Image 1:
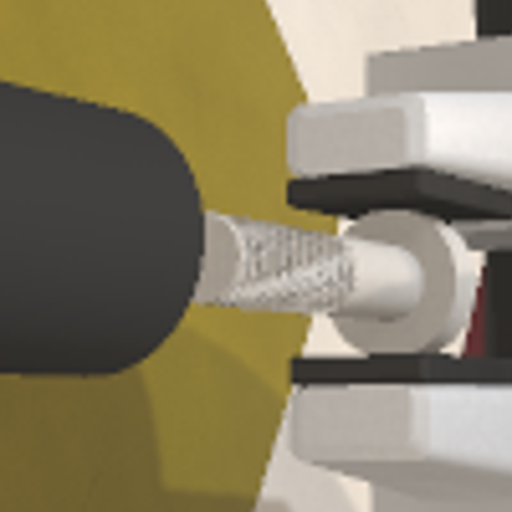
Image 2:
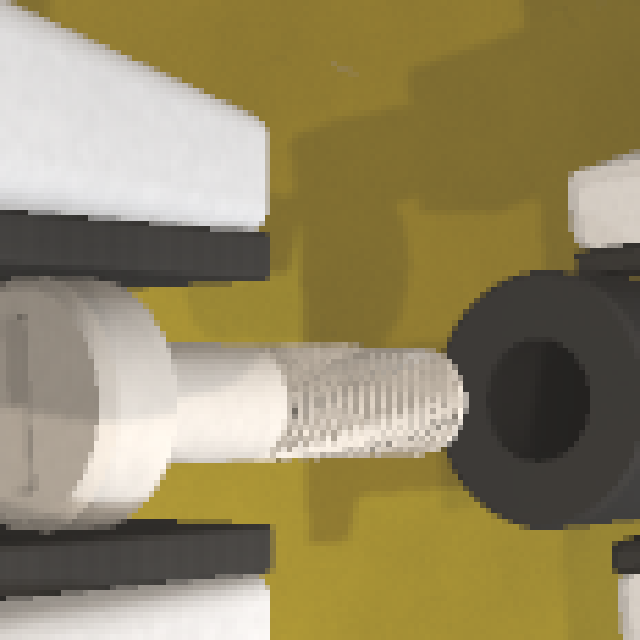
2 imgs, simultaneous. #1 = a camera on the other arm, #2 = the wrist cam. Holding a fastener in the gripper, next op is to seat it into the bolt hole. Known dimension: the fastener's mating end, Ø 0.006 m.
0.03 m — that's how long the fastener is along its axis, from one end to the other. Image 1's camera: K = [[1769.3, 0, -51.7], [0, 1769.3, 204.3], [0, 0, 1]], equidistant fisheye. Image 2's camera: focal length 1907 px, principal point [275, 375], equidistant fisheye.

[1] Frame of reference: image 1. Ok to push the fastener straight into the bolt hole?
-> Yes. It's lined up and straight, so push it straight in.
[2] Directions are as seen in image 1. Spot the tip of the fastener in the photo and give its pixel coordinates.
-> [203, 257]
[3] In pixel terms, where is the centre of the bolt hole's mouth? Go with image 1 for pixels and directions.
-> [95, 242]
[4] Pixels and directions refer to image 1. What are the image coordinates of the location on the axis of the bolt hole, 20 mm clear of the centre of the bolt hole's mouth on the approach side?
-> [271, 267]
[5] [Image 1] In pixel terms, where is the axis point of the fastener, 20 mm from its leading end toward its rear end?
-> [352, 278]
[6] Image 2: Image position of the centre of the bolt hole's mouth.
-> [537, 400]
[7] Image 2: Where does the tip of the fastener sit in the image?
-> [425, 401]
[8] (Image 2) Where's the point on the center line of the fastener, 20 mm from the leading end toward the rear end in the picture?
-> [176, 403]
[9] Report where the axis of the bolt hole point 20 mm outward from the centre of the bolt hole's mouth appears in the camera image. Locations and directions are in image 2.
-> [329, 401]
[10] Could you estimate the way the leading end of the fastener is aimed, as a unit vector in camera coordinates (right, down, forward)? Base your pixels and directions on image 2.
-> [0.65, 0.01, 0.76]
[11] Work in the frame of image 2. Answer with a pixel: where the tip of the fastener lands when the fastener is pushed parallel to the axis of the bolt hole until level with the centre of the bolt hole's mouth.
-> [537, 400]
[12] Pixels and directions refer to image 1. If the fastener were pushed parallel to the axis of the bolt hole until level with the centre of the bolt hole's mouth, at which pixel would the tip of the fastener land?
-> [95, 242]
